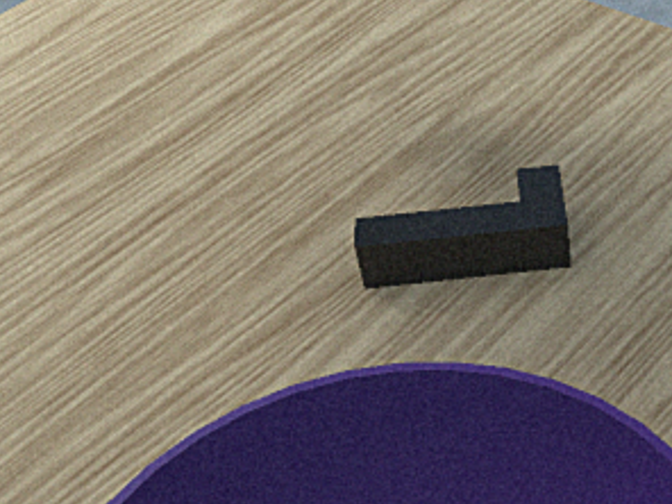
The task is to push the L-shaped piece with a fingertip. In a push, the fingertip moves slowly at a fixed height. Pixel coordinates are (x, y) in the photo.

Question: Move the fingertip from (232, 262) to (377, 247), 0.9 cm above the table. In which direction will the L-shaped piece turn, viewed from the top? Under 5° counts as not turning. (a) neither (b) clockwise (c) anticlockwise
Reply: a
